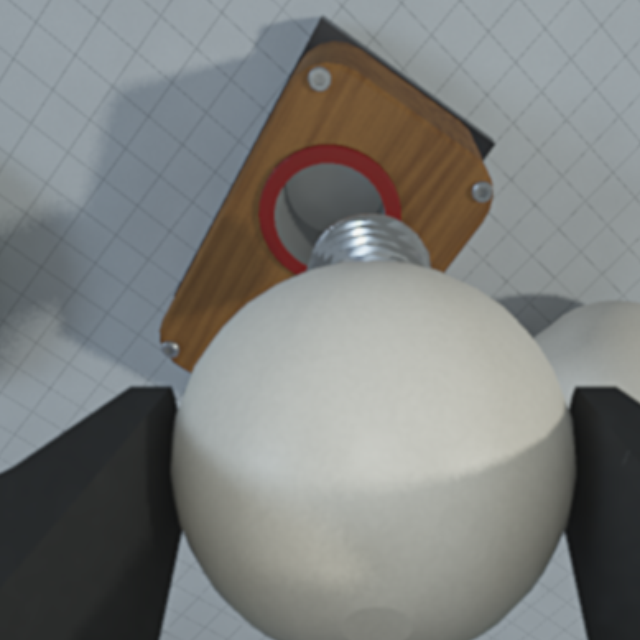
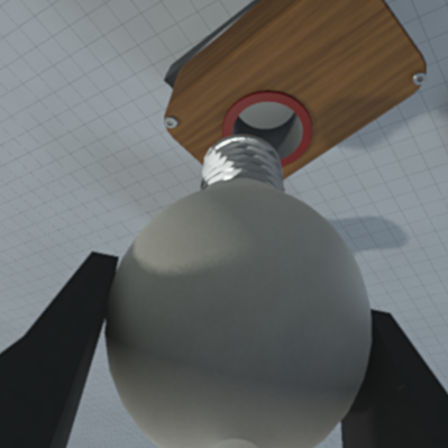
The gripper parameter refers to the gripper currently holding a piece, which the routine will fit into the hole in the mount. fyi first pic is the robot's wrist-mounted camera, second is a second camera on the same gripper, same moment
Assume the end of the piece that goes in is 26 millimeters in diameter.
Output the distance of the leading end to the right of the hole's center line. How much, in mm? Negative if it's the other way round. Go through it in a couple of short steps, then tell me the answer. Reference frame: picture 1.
Leading end at (369, 268), hole at (330, 220)
Gap along the axis ≈ 27.0 mm
Pushed straight in, it lands at (369, 223)
Its miss has a component of 39.8 px right
Scale that way ≈ 4.1 px/mm
Offset = 39.8 / 4.1 = 9.7 mm
Final answer: 9.7

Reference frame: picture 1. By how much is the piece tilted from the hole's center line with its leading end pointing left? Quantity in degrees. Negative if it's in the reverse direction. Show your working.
Leading end at (369, 268)
50 mm back along its center line: (372, 419)
If it were straight, that would be at (367, 407)
The difference has a component of 6.4 px right
At about 6.6 px/mm, that's 6.4 / 6.6 = 1.0 mm
Its rear end leans asin(1.0 / 50) = 1° that way, so its leading end points left
Final answer: 1

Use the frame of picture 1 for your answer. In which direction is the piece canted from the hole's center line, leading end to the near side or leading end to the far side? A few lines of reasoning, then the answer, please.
If it were straight, the piece would be seen about 24° from end-on
It's seen about 27° from end-on
Its rear end leans 27 - 24 = 3° to the far side, so its leading end points to the near side
Final answer: Near side
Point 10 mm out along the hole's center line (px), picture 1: (327, 235)
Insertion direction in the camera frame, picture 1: [0.00, -0.57, 0.82]
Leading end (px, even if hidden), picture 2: (242, 166)
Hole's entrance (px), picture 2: (267, 133)
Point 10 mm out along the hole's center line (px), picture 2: (268, 147)
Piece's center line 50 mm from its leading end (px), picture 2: (239, 282)
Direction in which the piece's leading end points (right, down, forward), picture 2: [0.00, -0.46, 0.89]
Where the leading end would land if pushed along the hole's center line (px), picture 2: (243, 125)
